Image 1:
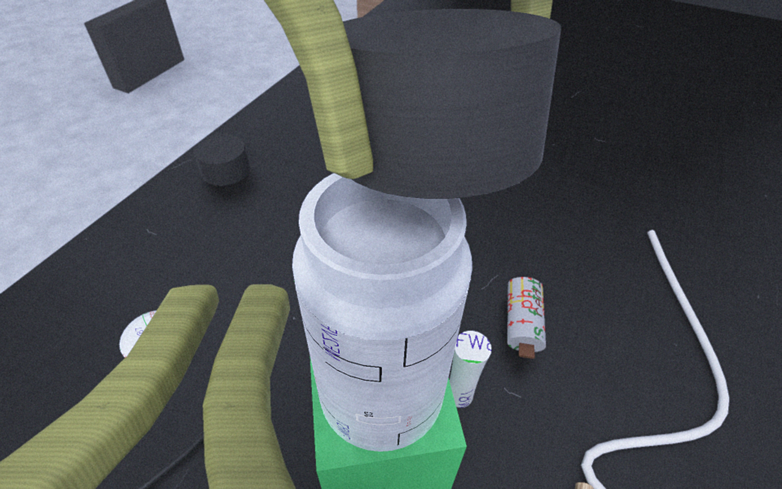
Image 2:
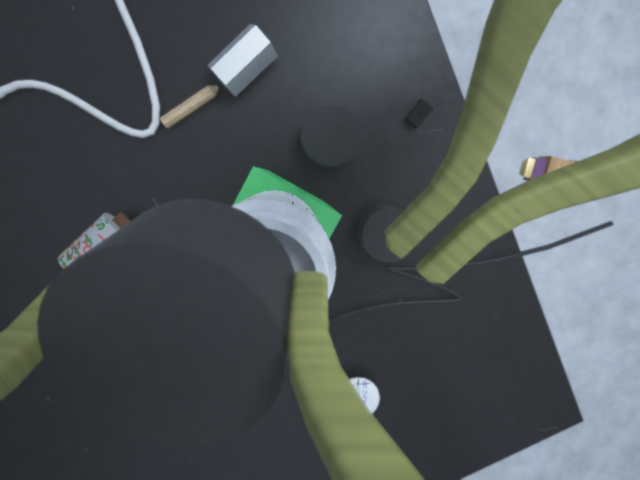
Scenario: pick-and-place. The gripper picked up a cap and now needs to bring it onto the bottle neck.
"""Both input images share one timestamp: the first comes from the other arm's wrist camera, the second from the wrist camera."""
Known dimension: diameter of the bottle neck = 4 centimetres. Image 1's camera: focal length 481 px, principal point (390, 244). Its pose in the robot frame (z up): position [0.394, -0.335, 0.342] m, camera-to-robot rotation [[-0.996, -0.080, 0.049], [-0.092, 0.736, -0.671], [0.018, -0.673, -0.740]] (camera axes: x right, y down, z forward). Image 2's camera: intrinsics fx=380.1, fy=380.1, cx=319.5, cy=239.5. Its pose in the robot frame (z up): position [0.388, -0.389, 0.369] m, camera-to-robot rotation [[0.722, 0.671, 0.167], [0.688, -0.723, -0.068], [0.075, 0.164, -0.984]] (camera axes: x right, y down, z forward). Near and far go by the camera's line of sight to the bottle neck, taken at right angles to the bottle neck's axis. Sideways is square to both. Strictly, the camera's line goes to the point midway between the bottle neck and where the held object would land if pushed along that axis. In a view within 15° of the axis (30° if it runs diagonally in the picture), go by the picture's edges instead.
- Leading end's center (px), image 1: (436, 151)
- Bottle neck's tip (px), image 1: (382, 211)
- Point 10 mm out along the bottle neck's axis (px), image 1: (383, 179)
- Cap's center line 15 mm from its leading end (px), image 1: (437, 83)
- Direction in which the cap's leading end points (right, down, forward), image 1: [0.04, 0.83, 0.55]
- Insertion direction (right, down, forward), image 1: [-0.02, 0.67, 0.74]
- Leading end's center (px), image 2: (205, 287)
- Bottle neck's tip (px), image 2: (261, 284)
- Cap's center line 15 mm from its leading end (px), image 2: (183, 322)
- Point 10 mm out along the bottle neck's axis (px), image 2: (258, 294)
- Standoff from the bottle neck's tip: 14 mm
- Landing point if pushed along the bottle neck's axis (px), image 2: (216, 272)
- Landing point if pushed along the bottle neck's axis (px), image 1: (431, 198)
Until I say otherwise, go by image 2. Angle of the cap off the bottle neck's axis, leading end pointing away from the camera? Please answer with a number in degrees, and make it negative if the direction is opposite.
-14
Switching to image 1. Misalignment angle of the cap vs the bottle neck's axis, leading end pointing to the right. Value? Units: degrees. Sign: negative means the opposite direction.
4
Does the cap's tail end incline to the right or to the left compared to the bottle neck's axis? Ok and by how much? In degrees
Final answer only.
4° left
